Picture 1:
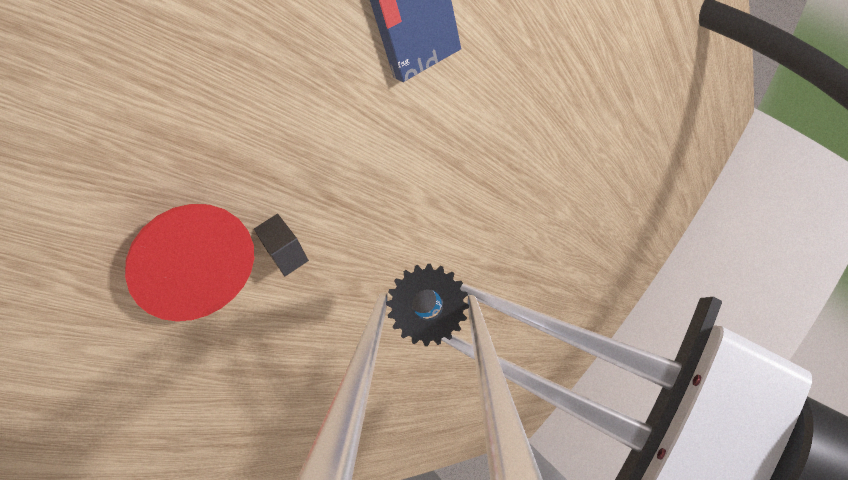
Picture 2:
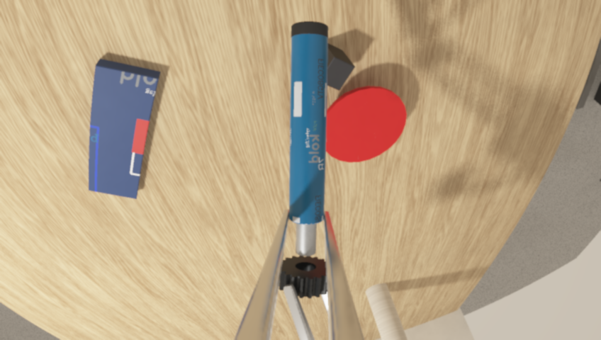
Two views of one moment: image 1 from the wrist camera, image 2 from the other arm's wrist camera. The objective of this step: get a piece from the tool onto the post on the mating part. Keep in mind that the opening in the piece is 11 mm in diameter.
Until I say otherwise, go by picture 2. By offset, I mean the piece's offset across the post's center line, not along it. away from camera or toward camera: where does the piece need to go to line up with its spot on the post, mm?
away from camera, 2 mm

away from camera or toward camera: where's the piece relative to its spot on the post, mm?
toward camera, 2 mm
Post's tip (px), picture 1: (422, 299)
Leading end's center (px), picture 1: (427, 303)
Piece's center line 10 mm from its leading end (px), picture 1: (427, 304)
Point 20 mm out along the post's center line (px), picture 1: (422, 303)
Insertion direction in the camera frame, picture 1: [0.01, 0.07, 1.00]
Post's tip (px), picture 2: (305, 252)
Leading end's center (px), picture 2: (305, 266)
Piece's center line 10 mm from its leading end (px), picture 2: (304, 282)
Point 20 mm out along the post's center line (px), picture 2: (304, 285)
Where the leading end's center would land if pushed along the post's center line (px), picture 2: (306, 253)
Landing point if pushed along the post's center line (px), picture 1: (427, 302)
